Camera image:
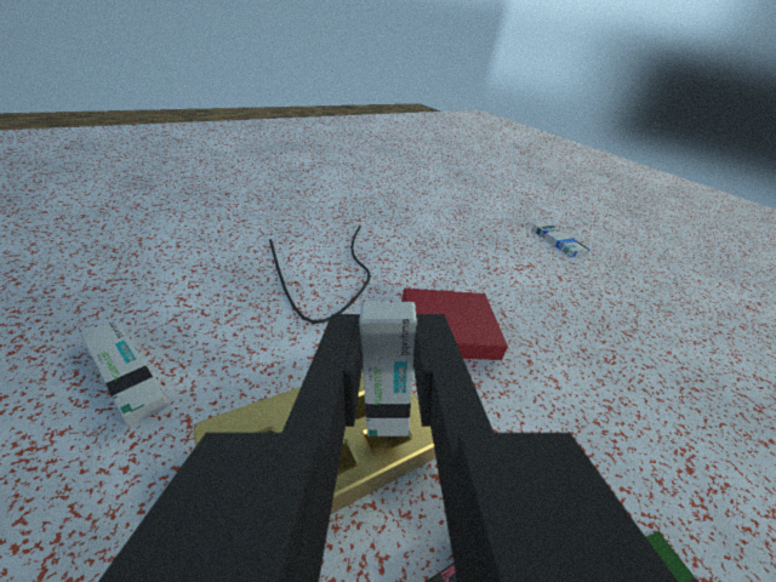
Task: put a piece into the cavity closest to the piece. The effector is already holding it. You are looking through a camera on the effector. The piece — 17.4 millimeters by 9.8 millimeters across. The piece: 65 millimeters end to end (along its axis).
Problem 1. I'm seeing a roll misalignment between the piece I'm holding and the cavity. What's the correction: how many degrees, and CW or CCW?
29° CCW
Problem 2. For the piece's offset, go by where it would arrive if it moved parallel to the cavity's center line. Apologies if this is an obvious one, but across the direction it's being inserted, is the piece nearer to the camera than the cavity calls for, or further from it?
nearer
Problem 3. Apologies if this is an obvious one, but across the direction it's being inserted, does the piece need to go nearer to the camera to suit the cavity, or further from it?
further
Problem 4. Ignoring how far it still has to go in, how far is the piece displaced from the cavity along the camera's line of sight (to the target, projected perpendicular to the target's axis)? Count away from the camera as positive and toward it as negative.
-1.2 mm
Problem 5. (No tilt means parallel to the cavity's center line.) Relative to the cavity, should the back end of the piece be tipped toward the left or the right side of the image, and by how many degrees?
Toward the right side, 7 degrees
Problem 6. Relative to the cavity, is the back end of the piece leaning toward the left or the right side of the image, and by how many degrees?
Toward the left side, 7 degrees
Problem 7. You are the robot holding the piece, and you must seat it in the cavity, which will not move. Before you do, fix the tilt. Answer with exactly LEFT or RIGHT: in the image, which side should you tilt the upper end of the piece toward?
RIGHT
